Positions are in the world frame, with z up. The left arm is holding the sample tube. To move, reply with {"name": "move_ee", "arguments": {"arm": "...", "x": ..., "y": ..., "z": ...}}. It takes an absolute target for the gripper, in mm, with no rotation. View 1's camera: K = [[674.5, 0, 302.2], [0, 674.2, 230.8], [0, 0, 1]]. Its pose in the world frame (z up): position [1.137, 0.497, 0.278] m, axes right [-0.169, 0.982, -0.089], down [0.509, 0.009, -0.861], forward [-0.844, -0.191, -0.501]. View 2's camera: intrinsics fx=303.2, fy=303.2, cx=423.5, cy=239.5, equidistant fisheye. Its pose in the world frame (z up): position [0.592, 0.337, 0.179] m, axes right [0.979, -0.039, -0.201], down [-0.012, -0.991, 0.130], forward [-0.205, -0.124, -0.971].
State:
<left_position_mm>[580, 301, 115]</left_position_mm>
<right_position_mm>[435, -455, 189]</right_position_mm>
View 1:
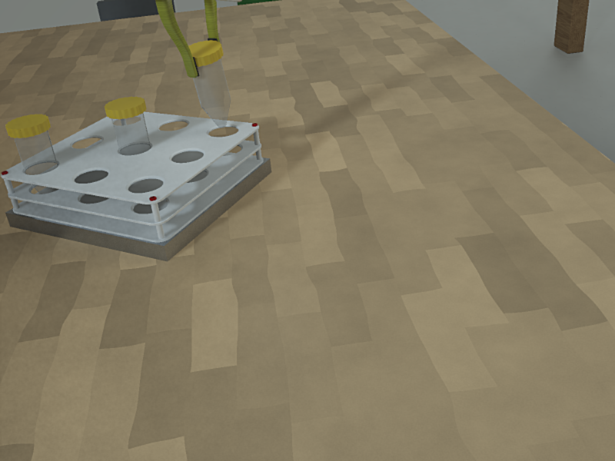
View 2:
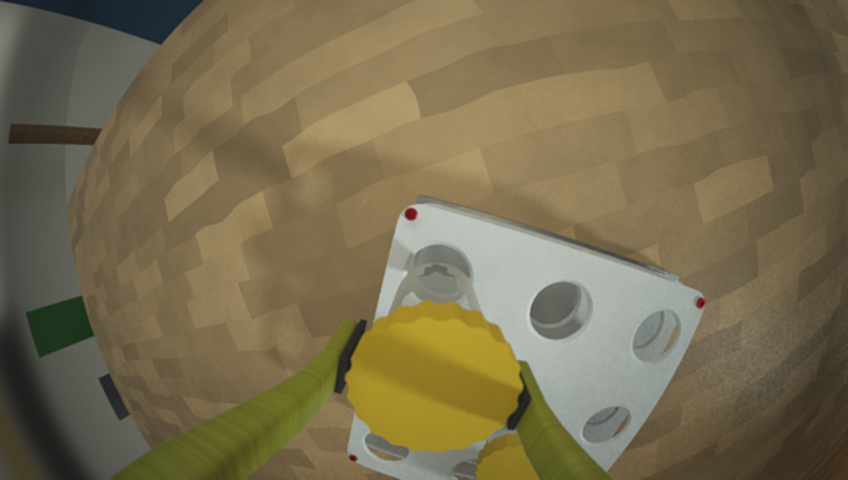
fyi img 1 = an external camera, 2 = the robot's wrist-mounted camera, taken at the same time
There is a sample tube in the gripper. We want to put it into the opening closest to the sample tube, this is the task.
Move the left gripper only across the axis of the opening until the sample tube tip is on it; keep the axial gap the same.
{"name": "move_ee", "arguments": {"arm": "left", "x": 580, "y": 301, "z": 115}}
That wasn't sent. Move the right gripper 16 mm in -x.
{"name": "move_ee", "arguments": {"arm": "right", "x": 419, "y": -455, "z": 189}}
